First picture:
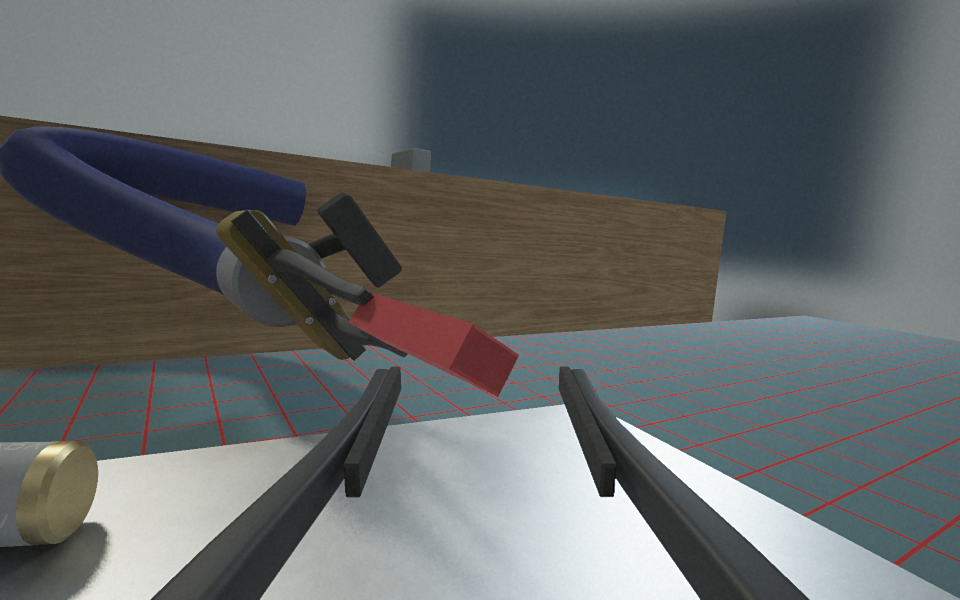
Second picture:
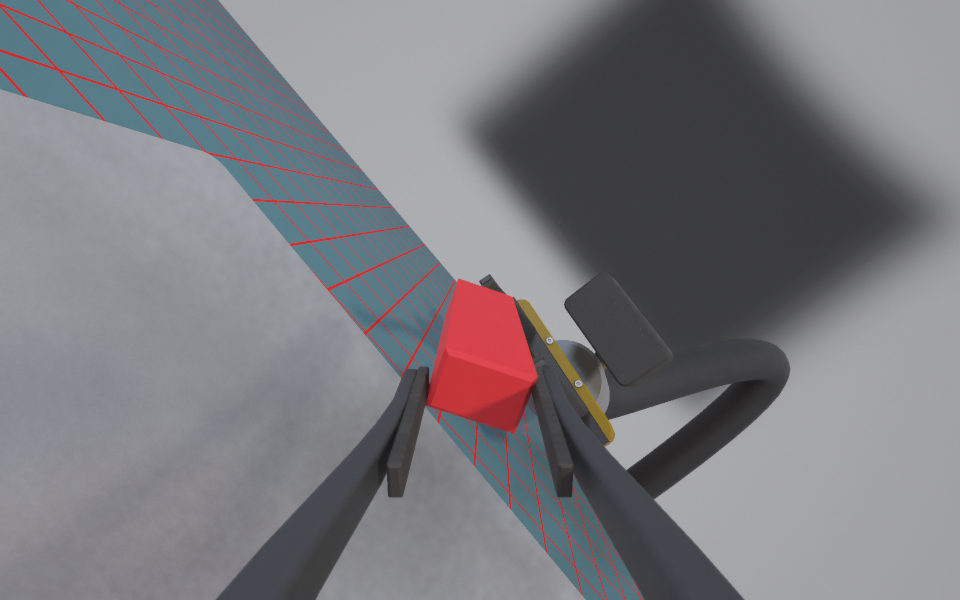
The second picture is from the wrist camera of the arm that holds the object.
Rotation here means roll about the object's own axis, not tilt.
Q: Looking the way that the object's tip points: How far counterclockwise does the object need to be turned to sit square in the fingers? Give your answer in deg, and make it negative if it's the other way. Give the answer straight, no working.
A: 19

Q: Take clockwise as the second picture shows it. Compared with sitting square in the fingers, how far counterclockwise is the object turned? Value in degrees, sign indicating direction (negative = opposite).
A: -19

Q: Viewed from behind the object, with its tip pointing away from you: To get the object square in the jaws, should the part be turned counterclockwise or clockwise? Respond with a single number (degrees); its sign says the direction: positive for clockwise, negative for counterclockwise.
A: -19

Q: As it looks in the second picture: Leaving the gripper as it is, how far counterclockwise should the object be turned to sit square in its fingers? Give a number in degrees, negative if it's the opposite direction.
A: 19
